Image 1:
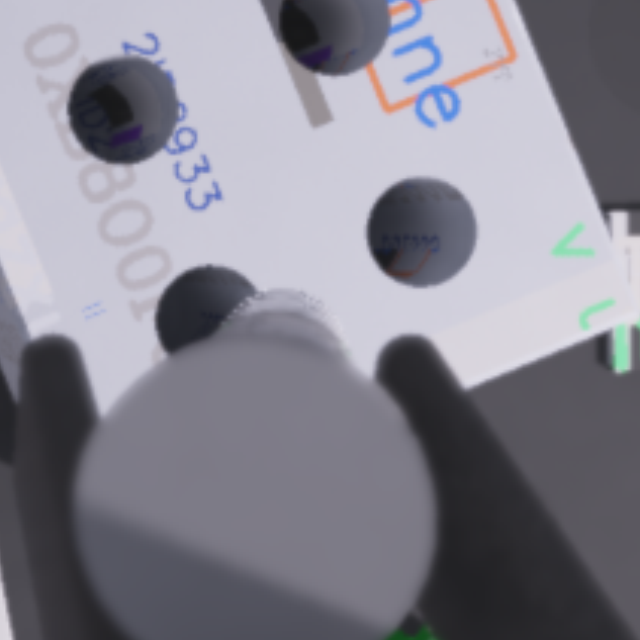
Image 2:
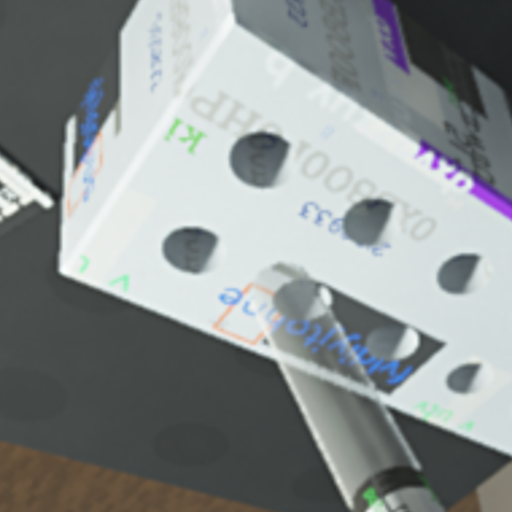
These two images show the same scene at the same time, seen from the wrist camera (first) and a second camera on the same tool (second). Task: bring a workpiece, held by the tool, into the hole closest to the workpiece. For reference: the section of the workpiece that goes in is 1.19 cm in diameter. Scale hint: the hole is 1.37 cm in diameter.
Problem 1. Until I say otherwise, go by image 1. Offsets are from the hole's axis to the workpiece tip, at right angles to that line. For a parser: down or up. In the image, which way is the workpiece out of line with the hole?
down
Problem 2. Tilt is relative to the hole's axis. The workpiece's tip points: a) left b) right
b
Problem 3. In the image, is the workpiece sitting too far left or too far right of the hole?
Left
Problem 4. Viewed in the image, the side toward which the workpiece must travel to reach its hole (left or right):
Right
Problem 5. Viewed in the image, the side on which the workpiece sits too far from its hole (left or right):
Left
